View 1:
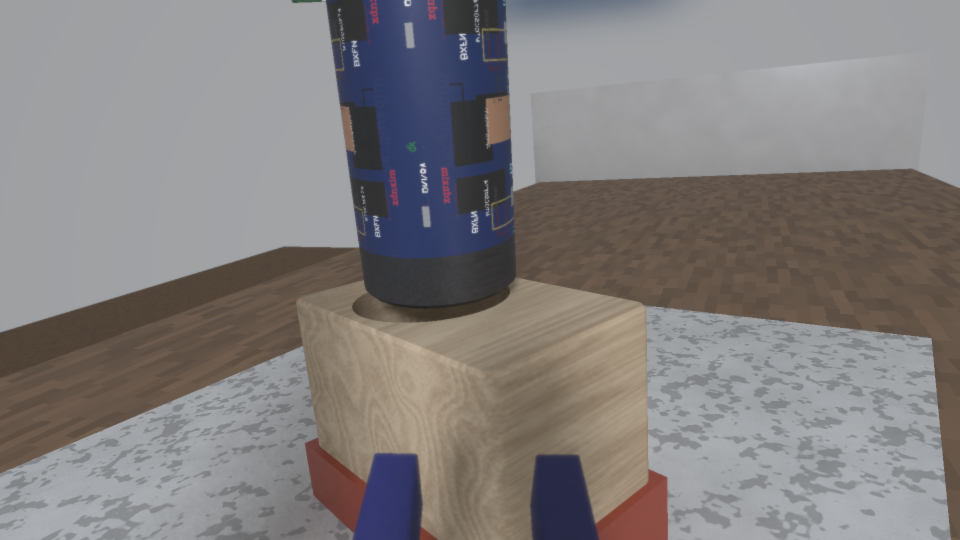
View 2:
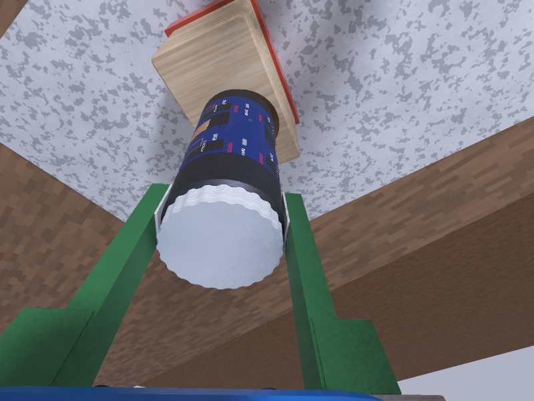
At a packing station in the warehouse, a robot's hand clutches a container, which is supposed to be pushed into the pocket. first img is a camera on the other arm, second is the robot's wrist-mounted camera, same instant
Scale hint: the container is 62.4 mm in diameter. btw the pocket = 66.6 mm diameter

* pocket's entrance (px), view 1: (431, 296)
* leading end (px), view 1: (441, 280)
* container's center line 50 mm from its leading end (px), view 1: (430, 159)
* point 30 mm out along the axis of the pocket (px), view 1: (424, 226)
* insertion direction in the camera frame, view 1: [0.08, 0.97, 0.24]
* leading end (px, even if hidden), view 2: (237, 125)
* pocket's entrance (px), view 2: (242, 125)
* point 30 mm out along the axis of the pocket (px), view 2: (240, 144)
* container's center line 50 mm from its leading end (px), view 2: (234, 152)
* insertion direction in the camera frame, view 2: [-0.02, -0.68, 0.73]
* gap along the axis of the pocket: 7.5 mm
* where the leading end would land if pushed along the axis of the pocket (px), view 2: (238, 120)
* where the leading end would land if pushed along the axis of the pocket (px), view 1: (443, 297)
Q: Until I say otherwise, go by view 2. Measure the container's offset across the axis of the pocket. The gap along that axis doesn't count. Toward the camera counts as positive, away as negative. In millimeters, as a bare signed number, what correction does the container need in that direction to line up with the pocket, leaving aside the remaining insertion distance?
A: -4.3
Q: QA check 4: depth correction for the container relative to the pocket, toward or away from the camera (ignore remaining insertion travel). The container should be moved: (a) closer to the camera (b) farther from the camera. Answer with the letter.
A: b
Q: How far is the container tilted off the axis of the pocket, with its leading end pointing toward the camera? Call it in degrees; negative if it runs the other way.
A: -6
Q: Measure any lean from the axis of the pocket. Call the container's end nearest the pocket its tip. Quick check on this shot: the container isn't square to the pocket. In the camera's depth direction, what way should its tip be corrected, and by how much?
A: Toward the camera, 6°
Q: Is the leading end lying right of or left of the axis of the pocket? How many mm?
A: left, 4.3 mm
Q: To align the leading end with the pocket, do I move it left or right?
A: right
